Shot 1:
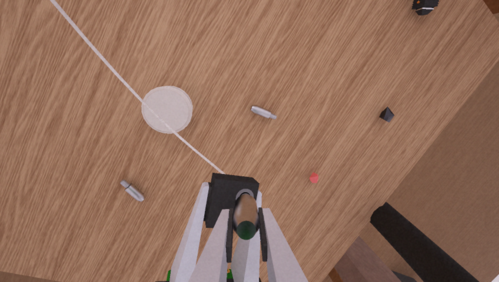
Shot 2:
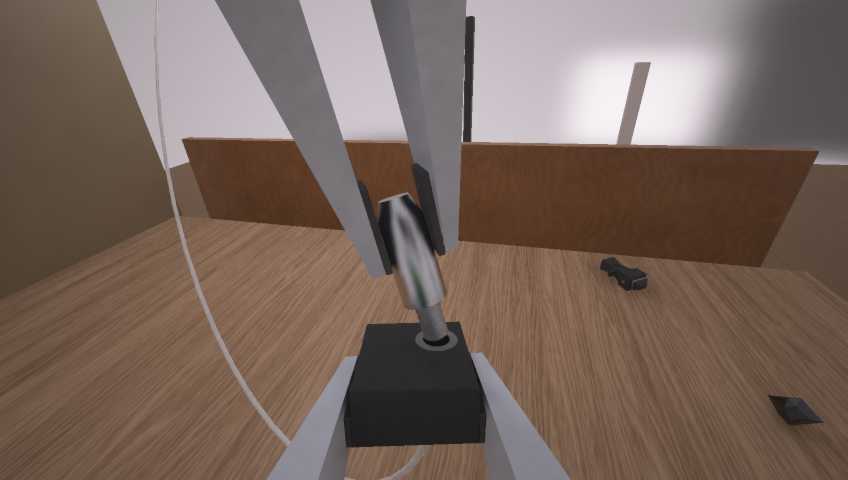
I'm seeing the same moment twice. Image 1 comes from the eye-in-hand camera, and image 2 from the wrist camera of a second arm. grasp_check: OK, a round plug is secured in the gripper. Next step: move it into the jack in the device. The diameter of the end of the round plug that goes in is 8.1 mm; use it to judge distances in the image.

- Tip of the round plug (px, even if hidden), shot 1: [245, 198]
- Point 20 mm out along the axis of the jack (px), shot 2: [436, 281]
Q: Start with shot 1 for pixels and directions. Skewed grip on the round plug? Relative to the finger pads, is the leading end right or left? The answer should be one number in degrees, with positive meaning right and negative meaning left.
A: 0
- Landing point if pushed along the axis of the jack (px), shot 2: [437, 339]
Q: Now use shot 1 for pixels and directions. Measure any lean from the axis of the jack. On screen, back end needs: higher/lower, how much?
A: Lower, 4°
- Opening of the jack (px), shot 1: [244, 197]
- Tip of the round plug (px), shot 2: [437, 336]
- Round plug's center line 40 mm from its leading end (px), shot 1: [246, 223]
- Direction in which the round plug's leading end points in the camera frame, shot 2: [0.29, 0.94, 0.20]
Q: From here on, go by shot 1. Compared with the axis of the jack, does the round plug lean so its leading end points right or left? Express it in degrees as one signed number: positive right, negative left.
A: 15
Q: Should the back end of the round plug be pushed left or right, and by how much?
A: Right, 15°
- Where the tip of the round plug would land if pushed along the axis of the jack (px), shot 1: [245, 197]
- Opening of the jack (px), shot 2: [436, 339]
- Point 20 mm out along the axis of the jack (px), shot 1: [253, 209]
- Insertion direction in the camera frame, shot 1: [-0.28, -0.07, 0.96]
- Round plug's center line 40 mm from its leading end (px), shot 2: [400, 220]
